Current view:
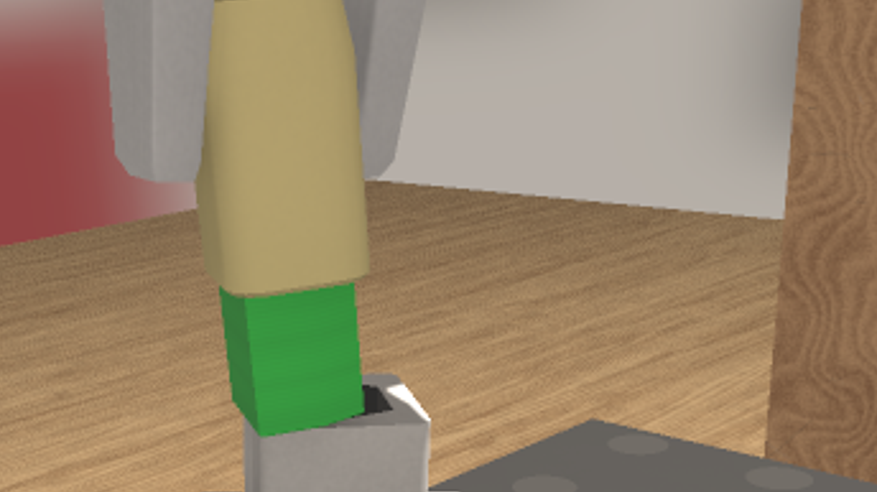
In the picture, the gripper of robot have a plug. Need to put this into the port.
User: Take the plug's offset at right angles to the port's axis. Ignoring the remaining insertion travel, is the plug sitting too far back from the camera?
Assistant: No.
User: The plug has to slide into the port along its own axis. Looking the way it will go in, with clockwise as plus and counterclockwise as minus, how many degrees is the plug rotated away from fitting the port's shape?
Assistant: -7°
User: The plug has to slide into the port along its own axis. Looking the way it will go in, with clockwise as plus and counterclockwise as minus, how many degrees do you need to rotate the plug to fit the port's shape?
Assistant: +7°
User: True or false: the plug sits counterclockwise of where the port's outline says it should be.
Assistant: True.
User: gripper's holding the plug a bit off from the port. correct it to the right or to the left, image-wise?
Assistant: to the right
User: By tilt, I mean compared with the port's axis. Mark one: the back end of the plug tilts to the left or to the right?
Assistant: left
